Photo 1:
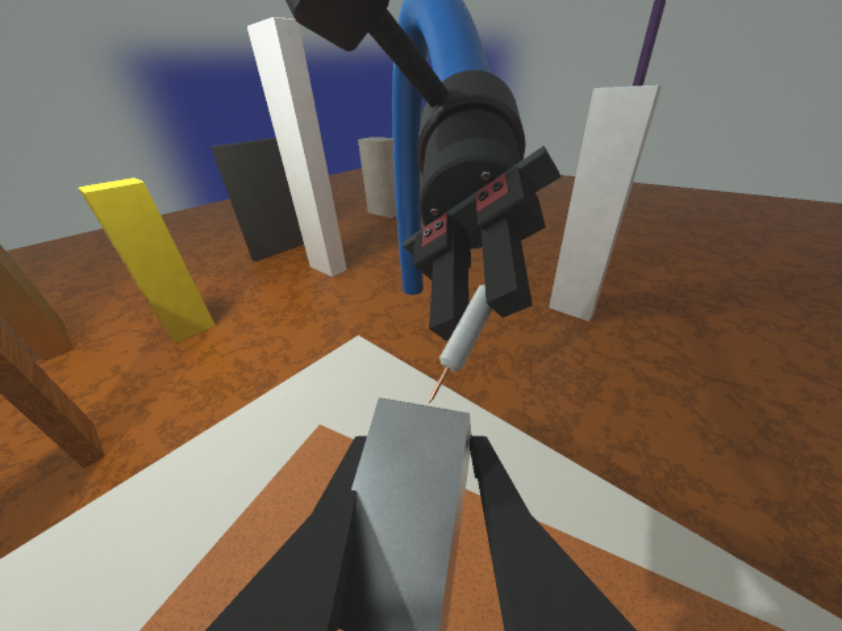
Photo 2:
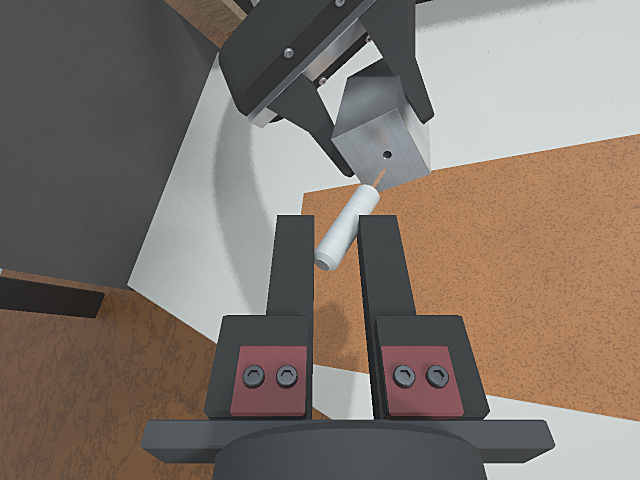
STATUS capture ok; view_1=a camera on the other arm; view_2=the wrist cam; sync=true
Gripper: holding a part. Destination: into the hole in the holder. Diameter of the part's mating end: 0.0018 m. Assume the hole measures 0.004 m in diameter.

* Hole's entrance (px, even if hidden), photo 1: (422, 419)
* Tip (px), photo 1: (428, 403)
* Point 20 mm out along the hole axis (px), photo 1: (433, 371)
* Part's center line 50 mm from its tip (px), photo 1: (483, 301)
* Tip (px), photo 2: (385, 167)
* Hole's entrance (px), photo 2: (387, 155)
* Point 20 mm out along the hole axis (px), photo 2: (384, 184)
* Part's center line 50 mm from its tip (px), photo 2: (331, 249)
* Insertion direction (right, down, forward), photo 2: [0.17, -0.75, 0.63]
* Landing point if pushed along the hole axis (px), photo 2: (386, 157)
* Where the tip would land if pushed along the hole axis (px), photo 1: (425, 420)

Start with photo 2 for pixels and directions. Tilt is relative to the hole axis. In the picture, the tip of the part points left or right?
right

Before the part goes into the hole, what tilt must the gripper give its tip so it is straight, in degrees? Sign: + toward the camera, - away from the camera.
-3°

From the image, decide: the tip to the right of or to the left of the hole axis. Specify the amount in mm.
0 mm

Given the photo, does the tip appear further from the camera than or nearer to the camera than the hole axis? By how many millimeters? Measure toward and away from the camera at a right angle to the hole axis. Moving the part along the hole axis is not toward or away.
Further, 1 mm

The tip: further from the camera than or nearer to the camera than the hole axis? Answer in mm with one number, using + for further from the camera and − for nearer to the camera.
+1

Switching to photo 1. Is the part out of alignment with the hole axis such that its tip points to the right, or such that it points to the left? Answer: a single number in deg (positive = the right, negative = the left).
-17
